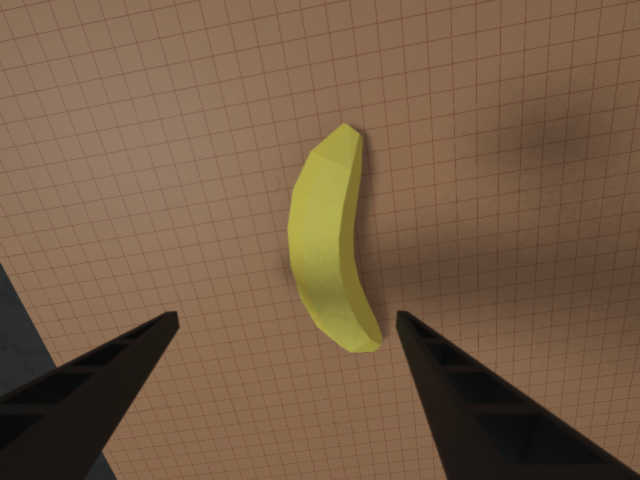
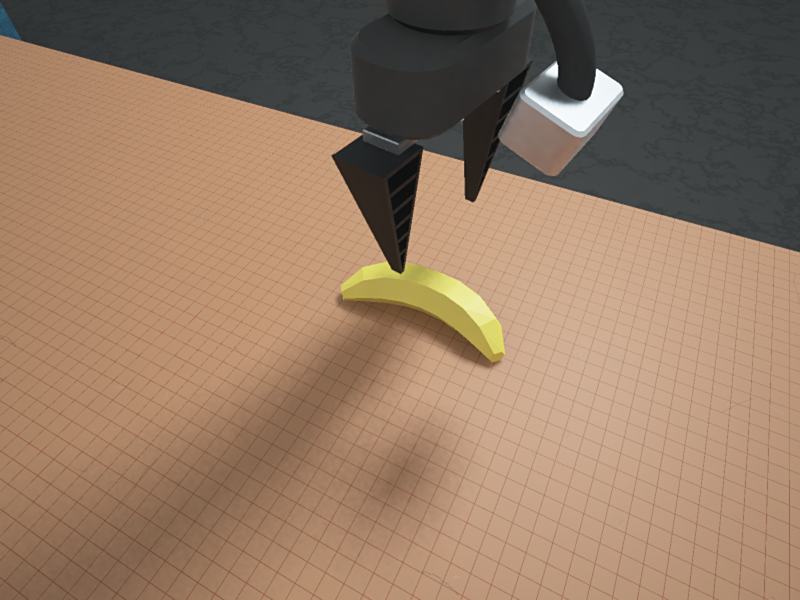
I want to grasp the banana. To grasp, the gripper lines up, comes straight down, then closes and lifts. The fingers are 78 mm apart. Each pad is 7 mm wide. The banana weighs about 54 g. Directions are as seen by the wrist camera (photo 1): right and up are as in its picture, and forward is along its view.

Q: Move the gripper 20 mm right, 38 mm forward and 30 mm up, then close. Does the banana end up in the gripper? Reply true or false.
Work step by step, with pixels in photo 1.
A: Open fingertips: (256, 237) and (416, 236)
Their height above the table: 9 mm
Way in: clear.
The fingers overlap it by 17 mm from their tips.
Width at the pads: 30 mm
Once gripped, the pads press on it head-on.
Weight: about 54 g
Center of mass: (332, 259), 12 mm horizontally from the middle of where it's gripped
The pads can hold that.
Answer: true

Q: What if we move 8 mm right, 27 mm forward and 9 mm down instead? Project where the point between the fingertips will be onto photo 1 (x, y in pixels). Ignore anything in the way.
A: (310, 322)

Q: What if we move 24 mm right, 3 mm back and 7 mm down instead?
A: (354, 340)

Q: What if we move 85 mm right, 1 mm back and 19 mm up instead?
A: (526, 265)

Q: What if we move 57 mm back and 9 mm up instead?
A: (247, 359)
